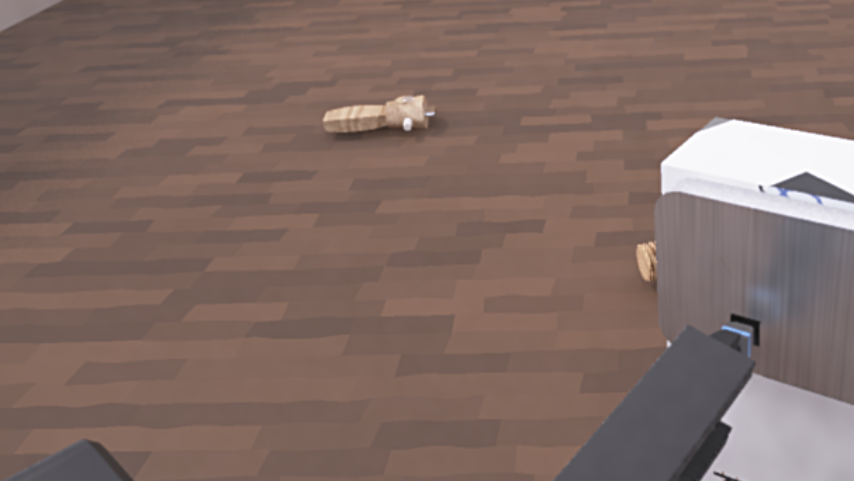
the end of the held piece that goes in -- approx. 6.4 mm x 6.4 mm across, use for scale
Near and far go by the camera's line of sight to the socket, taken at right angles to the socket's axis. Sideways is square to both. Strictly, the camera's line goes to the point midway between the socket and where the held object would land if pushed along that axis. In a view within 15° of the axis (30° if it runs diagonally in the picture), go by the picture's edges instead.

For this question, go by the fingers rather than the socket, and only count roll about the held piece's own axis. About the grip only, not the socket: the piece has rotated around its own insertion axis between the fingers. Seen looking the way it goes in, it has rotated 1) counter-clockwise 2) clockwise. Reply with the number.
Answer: 1

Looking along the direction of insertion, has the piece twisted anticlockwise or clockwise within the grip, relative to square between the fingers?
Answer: anticlockwise

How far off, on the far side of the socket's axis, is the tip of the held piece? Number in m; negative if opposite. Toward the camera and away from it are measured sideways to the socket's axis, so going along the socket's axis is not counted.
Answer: -0.003

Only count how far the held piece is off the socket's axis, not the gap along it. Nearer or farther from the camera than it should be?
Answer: nearer

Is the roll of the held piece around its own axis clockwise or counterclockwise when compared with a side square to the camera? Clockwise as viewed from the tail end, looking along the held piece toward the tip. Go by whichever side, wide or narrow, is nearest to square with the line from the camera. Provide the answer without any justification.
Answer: counterclockwise
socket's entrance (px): (744, 329)
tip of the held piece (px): (743, 332)
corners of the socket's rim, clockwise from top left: (730, 312), (760, 321), (759, 346), (730, 338)
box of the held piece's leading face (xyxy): [734, 321, 752, 342]
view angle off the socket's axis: 43°
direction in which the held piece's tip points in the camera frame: [0.50, -0.47, 0.73]
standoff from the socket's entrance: 0.004 m
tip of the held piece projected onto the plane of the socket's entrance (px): (749, 323)
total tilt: 1°
